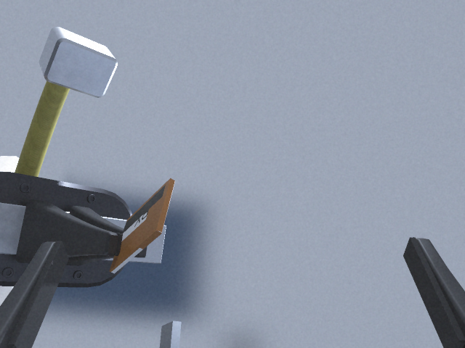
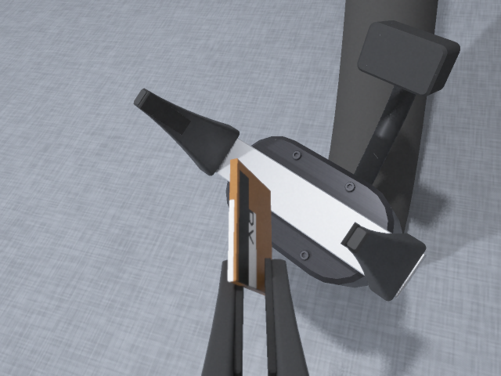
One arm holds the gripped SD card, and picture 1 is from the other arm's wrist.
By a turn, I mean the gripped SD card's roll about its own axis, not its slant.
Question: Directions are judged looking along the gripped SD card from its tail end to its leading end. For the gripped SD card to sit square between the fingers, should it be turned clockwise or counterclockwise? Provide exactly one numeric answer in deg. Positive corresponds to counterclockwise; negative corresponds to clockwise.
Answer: -23
